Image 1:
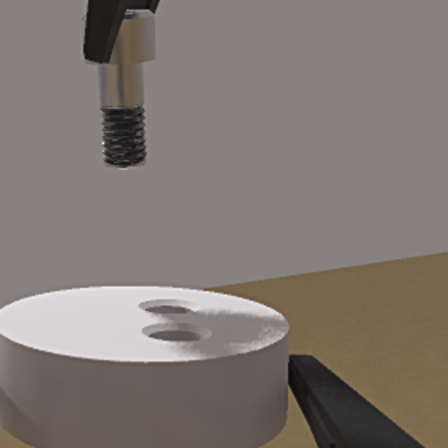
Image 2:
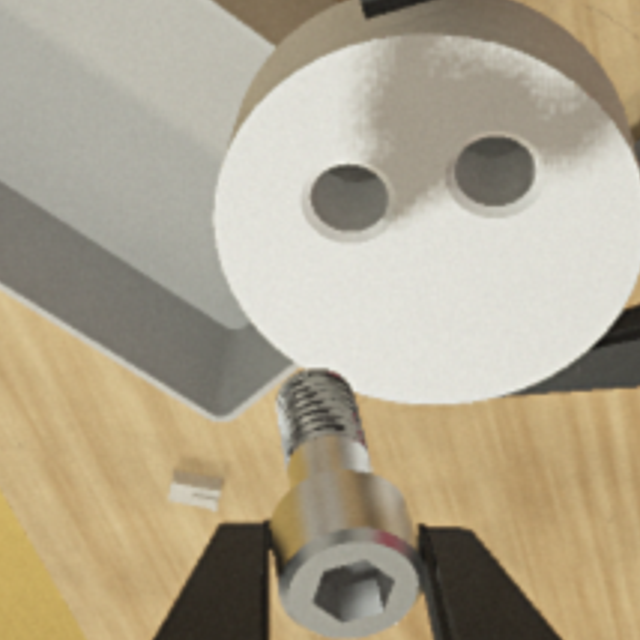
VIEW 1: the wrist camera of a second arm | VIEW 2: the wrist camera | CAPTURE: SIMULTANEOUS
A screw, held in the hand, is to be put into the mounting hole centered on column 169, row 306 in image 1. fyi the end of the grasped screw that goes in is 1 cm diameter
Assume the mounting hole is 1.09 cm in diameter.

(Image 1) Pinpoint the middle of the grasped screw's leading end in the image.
[125, 163]

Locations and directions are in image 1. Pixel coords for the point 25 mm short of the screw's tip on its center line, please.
[119, 48]

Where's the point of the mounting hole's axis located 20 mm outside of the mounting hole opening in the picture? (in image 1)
[170, 213]

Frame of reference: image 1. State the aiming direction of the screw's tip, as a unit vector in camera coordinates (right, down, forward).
[0.06, 0.97, 0.25]

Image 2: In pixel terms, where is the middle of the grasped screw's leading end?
[314, 397]

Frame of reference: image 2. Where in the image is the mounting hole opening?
[348, 202]

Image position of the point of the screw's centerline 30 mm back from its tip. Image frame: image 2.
[349, 573]

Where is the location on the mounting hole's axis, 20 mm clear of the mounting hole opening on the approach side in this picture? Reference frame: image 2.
[338, 281]

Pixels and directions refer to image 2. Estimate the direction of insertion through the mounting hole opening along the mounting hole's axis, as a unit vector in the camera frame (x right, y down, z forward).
[0.14, -0.47, 0.87]

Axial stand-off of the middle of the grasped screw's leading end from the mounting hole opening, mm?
30 mm

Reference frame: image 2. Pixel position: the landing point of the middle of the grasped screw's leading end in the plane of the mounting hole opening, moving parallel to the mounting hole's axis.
[333, 266]

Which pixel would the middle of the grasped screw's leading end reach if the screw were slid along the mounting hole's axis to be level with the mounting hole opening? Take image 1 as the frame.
[124, 300]

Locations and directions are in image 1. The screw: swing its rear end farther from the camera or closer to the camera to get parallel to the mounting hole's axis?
farther

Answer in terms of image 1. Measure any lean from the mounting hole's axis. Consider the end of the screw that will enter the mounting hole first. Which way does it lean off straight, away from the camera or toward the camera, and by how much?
Away from the camera, 12°

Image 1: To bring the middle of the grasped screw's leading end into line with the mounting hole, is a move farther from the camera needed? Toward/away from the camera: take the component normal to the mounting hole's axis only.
no

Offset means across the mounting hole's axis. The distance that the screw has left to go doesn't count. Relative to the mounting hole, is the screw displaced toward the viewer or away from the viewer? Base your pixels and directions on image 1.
Away from the viewer

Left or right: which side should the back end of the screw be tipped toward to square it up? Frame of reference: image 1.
Right

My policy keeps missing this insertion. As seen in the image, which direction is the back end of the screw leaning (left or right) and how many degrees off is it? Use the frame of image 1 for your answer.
Left, 3 degrees

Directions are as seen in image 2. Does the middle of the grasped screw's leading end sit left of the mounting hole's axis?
yes
